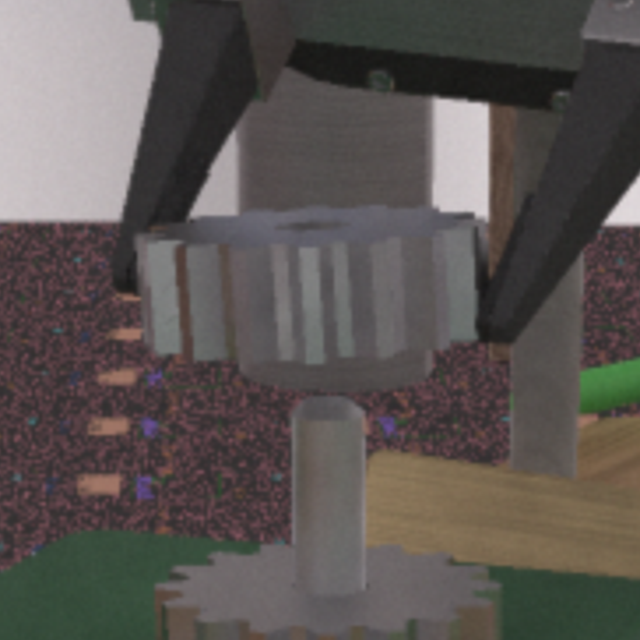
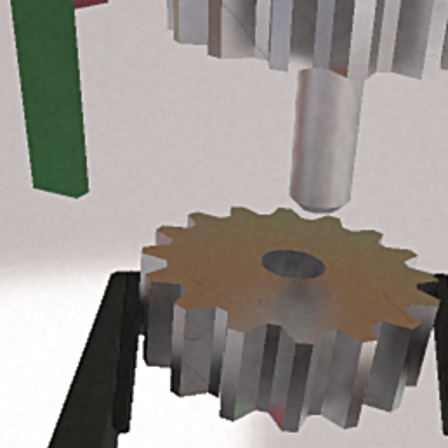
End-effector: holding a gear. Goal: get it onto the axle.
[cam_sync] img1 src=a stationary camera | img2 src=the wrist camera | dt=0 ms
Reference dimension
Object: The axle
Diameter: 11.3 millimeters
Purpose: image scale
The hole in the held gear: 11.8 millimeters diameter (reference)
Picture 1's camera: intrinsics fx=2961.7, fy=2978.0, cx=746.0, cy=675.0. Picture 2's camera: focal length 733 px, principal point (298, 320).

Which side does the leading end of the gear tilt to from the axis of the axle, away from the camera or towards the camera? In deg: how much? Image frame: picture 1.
towards, 3 degrees
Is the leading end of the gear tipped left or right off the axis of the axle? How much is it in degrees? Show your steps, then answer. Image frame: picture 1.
Leading end at (319, 335)
10 mm back along its center line: (315, 271)
If it were straight, that would be at (318, 271)
The difference has a component of 3.5 px left
At about 6.53 px/mm, that's 3.5 / 6.53 = 0.5 mm
Its rear end leans asin(0.5 / 10) = 3° that way, so its leading end points right
Answer: right, 3 degrees
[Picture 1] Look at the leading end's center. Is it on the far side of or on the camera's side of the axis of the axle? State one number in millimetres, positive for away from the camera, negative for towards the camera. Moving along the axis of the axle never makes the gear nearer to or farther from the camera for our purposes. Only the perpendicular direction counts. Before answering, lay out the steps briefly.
Picture 1: leading end at (319, 335), axle at (327, 400)
Picture 2: leading end at (293, 263), axle at (318, 206)
Let g be the gap along the axis, d the offset away from picture 1's camera, and s the offset to the right in picture 1
s ≈ -1.1 mm
In picture 1 it looks 9.9 mm out along the axis: 0.98 g + 0.21 d = 9.9
In picture 2 it looks -3.6 mm across the axis (right is positive): -0.28 d + 0.96 s = -3.6
Solving: g = 8.2 mm, d = 9.1 mm
Answer: +9.1
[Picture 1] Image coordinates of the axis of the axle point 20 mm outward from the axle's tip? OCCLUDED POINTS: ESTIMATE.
(326, 270)
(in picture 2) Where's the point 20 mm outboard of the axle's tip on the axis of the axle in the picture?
(309, 299)
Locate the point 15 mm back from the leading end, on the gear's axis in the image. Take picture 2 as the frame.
(282, 334)
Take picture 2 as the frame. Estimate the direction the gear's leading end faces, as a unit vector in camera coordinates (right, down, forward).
[0.14, -0.86, -0.50]
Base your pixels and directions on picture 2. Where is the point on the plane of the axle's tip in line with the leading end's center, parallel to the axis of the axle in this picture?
(296, 222)
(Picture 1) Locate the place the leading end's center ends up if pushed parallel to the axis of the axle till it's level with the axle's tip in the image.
(320, 387)
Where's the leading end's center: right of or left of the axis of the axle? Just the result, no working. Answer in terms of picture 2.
left
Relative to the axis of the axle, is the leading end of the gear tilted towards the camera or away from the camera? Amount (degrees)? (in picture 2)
away, 2 degrees
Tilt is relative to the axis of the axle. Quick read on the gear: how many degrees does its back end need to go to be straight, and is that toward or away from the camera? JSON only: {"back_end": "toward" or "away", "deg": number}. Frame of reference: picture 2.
{"back_end": "away", "deg": 2}
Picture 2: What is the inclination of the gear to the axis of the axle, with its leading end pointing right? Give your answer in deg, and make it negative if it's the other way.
+4
